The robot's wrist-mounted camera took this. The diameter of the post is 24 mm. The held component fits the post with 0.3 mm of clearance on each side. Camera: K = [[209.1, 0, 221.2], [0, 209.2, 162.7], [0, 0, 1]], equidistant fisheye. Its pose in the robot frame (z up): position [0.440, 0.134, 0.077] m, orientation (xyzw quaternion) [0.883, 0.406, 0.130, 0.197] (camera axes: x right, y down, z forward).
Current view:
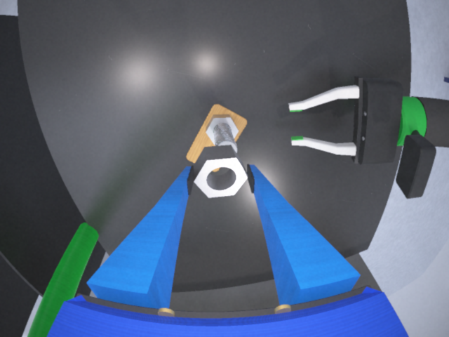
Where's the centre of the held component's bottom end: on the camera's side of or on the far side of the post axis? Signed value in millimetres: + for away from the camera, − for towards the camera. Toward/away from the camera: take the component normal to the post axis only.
-6.9

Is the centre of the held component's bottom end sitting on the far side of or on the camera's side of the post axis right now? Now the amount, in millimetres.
camera's side, 6.9 mm

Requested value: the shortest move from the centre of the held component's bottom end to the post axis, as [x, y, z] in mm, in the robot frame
[11.3, 5.7, 0.0]

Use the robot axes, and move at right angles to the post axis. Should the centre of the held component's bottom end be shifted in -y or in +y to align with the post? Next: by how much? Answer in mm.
+y, 5.7 mm

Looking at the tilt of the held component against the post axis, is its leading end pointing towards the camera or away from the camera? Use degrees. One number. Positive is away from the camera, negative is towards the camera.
-9

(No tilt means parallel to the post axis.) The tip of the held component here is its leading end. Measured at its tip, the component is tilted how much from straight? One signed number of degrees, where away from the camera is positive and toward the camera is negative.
-9°

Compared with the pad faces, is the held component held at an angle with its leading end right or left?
left

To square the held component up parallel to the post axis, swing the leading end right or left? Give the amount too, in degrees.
right, 4°

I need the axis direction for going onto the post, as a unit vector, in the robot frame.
[0.00, 0.00, -1.00]

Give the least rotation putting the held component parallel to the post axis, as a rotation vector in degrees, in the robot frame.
[-1, -10, 0]

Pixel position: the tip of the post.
(226, 150)

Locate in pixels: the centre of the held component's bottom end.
(217, 164)

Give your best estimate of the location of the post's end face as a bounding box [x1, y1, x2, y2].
[216, 141, 236, 160]

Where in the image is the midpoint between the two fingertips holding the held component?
(220, 170)

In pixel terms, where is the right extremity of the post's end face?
(236, 149)

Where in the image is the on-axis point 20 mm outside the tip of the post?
(228, 159)

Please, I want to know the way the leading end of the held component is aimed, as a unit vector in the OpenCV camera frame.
[-0.16, -0.57, 0.81]

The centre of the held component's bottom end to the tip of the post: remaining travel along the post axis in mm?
Can't tell exactly from this far: about 29 to 52 mm. A closer look would help.

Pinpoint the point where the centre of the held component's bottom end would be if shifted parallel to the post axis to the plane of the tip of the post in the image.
(215, 146)

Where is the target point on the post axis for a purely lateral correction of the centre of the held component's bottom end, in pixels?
(230, 169)
